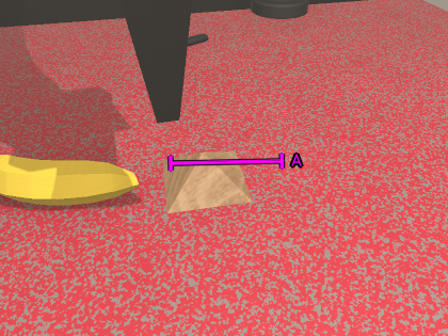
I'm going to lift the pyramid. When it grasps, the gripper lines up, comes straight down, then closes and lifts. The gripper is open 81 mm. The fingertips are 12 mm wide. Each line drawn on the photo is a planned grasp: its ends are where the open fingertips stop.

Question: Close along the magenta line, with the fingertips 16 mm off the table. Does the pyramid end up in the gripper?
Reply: No.
